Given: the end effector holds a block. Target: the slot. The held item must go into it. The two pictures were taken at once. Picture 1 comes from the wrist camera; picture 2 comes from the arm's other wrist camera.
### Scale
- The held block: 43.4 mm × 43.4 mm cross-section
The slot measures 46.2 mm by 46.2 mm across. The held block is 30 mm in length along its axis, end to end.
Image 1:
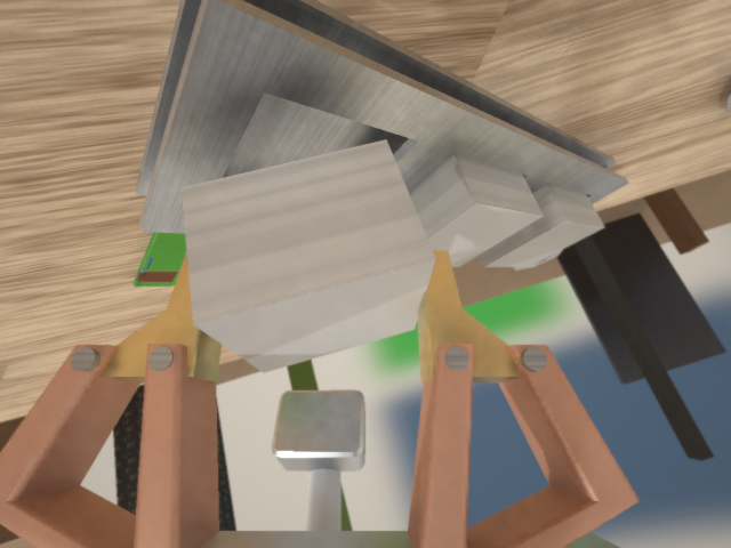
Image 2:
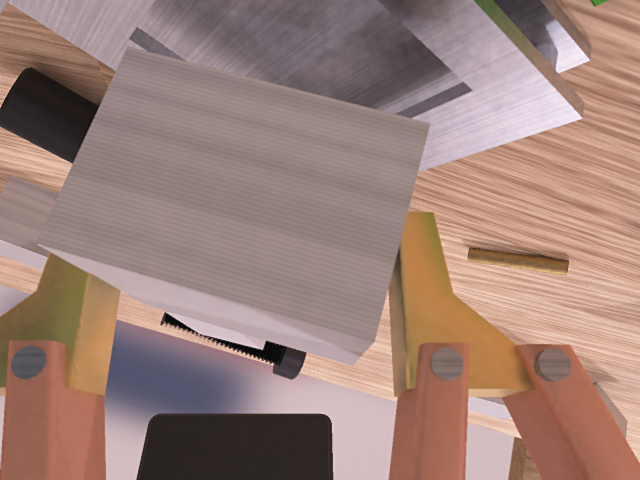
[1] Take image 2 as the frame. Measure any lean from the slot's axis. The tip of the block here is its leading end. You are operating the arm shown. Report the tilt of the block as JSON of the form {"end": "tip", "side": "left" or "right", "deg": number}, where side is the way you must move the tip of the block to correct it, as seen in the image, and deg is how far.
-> {"end": "tip", "side": "right", "deg": 2}
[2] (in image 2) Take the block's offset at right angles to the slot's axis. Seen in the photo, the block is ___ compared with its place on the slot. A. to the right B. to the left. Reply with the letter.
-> A
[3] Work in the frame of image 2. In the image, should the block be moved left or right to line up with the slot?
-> Left
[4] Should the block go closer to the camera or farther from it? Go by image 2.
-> Closer
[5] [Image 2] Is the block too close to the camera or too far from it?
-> Too far
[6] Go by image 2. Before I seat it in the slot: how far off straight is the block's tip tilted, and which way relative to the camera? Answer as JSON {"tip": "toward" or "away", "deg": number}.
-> {"tip": "toward", "deg": 5}
